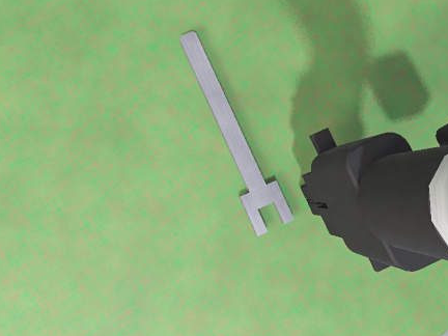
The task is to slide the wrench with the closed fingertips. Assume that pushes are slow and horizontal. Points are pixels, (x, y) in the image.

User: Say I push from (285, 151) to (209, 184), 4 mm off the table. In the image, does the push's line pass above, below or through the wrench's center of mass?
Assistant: Below it

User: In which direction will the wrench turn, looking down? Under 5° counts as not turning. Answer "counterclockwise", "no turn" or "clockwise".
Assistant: clockwise
